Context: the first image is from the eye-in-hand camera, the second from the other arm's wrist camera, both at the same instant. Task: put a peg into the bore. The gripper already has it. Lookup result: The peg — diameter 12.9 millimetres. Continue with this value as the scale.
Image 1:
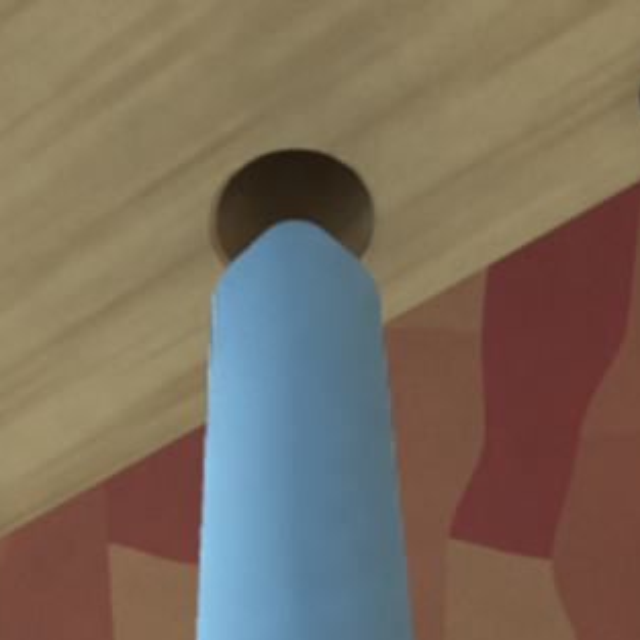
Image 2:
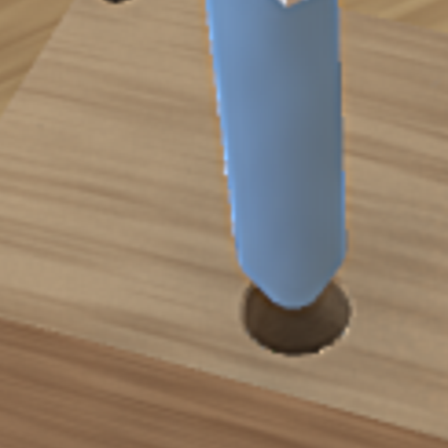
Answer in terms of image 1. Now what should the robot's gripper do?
It's lined up and straight, so guide it straight in.
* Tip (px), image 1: [294, 256]
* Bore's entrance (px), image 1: [295, 225]
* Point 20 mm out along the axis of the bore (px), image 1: [298, 371]
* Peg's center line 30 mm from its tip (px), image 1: [301, 505]
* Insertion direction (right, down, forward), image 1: [0.00, -0.71, 0.70]
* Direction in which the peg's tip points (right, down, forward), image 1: [0.00, -0.71, 0.70]
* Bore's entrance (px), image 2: [296, 309]
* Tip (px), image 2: [294, 286]
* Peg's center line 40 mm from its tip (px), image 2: [276, 57]
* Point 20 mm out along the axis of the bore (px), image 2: [288, 207]
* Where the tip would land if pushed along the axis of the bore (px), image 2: [296, 308]
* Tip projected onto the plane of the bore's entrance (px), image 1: [294, 225]
